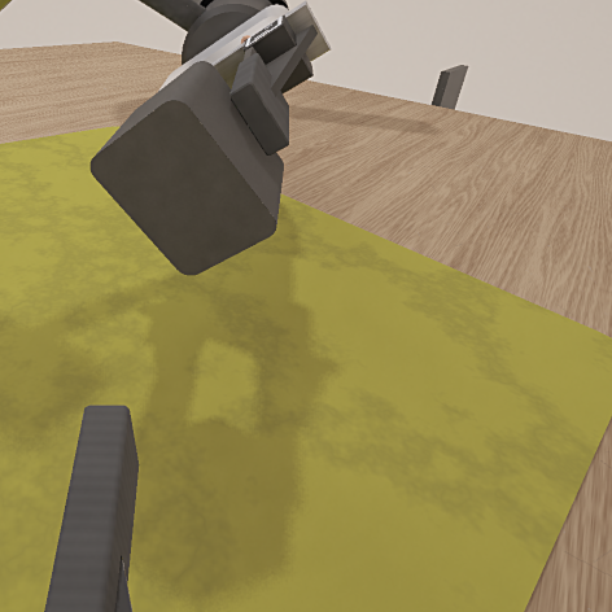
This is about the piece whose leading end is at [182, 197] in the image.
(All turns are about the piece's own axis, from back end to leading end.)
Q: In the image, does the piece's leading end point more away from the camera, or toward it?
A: toward
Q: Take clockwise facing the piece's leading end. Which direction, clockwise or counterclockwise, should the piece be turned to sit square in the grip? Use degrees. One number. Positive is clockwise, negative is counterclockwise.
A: 4.0
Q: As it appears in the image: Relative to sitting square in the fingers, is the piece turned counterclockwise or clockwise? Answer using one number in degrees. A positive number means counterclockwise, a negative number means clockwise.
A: 4.0
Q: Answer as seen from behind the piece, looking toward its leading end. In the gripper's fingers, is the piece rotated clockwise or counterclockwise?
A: clockwise
